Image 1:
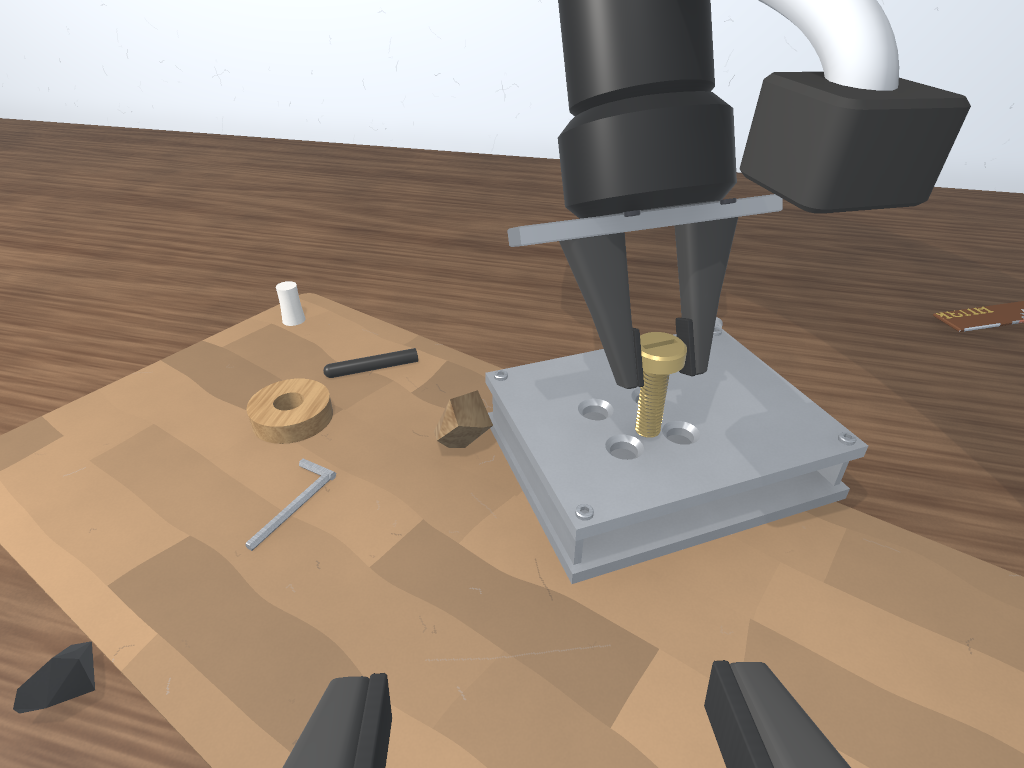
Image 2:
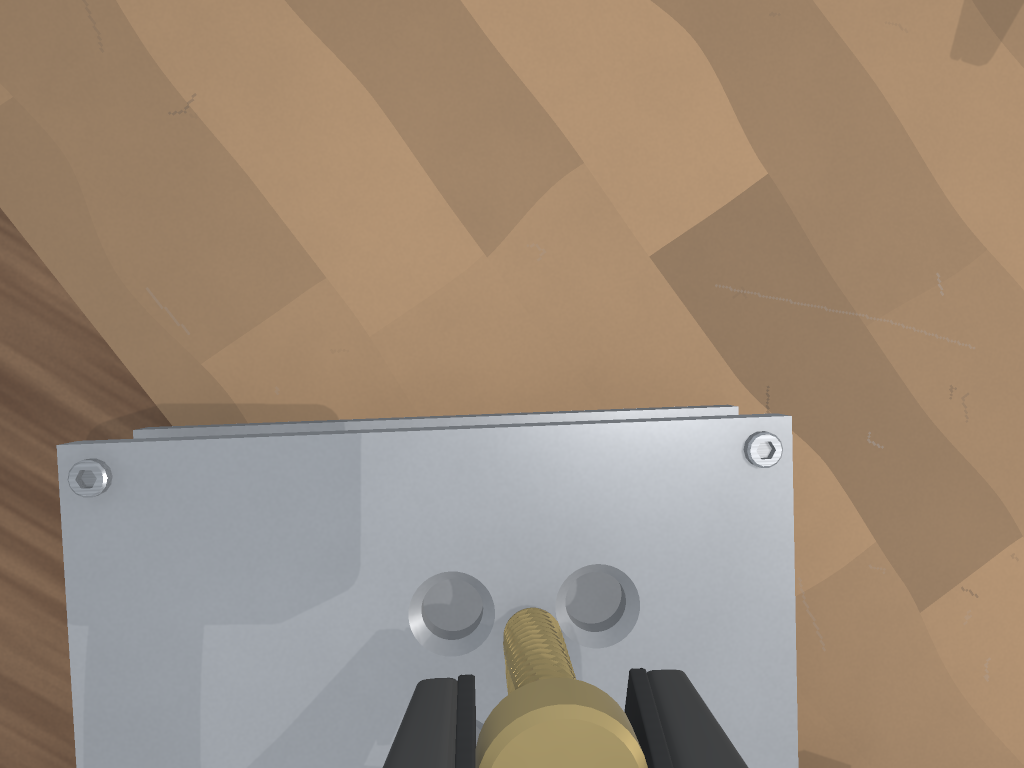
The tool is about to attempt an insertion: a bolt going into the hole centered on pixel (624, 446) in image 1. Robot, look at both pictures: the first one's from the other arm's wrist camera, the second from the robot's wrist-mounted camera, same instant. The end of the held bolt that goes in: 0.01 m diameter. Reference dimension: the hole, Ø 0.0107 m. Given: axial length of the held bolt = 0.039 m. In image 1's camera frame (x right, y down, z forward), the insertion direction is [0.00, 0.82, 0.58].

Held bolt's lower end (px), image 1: (647, 430)
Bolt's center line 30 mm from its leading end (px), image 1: (656, 366)
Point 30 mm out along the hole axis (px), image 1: (633, 383)
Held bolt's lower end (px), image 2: (531, 635)
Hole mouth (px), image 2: (597, 606)
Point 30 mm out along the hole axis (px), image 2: (641, 698)
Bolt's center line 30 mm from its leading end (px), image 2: (553, 742)
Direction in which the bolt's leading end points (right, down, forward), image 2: [-0.06, -0.04, 1.00]
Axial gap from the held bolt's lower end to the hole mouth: 2.3 mm
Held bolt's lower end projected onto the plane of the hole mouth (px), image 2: (530, 629)
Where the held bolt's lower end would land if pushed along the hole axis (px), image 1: (646, 434)

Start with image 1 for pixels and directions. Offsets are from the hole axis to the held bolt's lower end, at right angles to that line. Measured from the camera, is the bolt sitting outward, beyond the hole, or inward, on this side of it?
Outward

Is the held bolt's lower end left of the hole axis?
No

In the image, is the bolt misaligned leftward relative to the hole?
No

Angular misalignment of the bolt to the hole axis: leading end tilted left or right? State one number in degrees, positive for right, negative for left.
1

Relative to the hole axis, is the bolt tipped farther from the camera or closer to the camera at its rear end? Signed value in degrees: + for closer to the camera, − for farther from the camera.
0

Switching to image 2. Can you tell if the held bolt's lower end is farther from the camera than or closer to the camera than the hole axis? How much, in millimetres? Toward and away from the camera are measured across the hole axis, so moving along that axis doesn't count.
0.0 mm
